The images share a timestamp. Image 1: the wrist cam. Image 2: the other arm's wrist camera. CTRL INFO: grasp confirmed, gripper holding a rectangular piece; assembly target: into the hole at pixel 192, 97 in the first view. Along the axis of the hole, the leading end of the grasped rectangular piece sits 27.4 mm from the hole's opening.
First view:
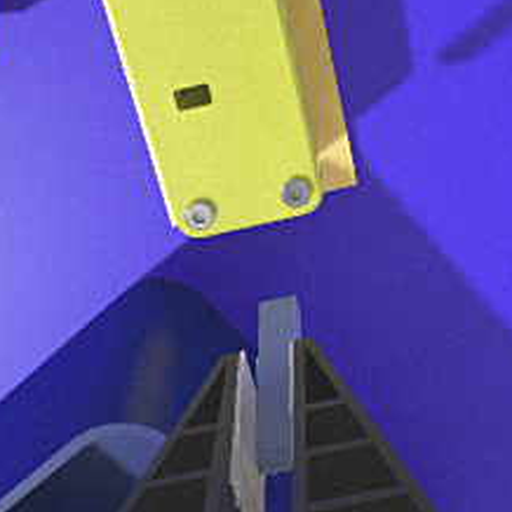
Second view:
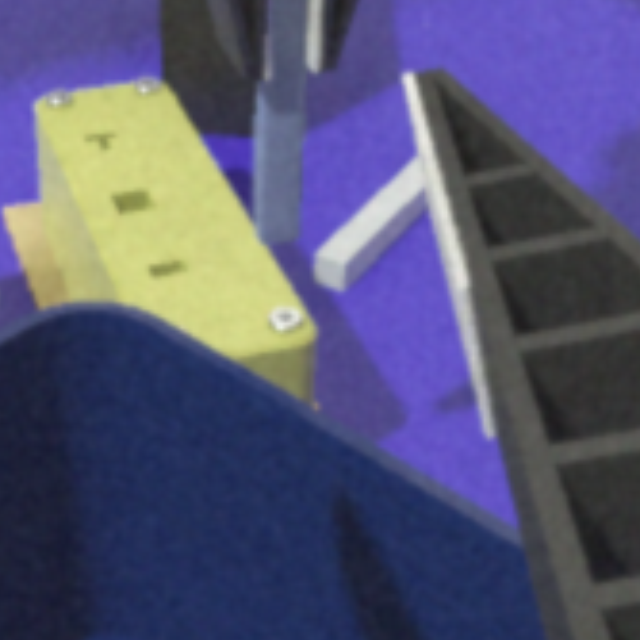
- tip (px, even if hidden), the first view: (279, 307)
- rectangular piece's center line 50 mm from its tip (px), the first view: (280, 461)
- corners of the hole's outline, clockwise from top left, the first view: (171, 91), (207, 82), (213, 103), (178, 112)
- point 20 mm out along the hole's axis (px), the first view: (184, 124)
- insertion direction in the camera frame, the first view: [0.00, -0.49, 0.87]
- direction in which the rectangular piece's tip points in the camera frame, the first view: [0.00, -0.49, 0.87]
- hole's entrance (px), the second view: (167, 268)
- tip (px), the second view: (277, 238)
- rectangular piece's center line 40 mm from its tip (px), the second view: (282, 16)
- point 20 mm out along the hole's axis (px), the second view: (166, 178)
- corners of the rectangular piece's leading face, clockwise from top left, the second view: (256, 236), (291, 230), (298, 239), (262, 246)
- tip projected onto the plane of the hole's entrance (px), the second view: (274, 371)
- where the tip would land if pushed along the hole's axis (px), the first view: (279, 251)

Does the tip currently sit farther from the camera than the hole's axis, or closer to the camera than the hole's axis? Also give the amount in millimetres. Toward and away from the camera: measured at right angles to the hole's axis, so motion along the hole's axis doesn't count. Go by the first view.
farther, 30.0 mm

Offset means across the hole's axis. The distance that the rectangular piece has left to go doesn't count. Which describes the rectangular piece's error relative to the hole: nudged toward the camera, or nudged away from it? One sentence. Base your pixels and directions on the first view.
It's nudged away from the camera.
